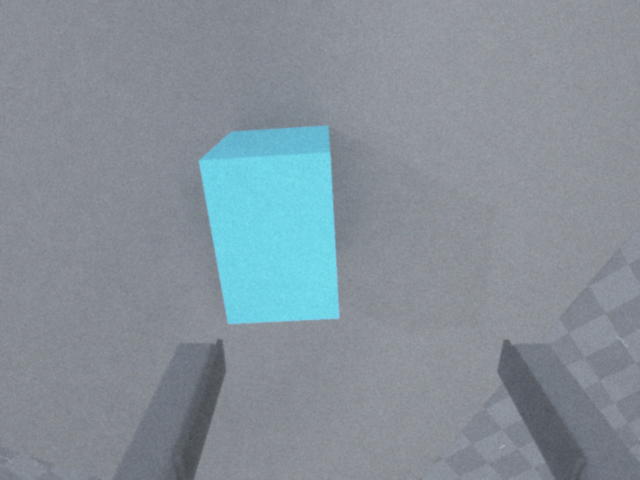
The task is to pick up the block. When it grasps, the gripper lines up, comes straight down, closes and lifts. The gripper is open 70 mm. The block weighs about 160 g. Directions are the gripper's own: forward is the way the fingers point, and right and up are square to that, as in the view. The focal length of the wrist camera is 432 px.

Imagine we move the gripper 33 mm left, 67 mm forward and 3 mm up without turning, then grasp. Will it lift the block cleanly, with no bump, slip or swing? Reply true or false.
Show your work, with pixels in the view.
Open fingertips: (177, 239) and (354, 239)
Their height above the table: 51 mm
Way in: clear.
The fingers overlap it by 7 mm from their tips.
Width at the pads: 45 mm
Once gripped, the pads press on it head-on.
Weight: about 160 g
Center of mass: (281, 218), 2 mm horizontally from the middle of where it's gripped
The pads can hold that.
Answer: true

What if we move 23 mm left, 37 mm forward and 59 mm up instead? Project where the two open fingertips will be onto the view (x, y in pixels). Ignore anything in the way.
(151, 98) and (402, 97)

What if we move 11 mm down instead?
(228, 387) and (492, 387)

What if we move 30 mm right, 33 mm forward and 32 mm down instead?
(337, 367) and (536, 368)

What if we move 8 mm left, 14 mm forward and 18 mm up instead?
(201, 265) and (462, 265)

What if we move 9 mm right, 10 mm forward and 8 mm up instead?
(263, 307) and (525, 307)

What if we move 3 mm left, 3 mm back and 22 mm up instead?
(199, 286) and (507, 287)
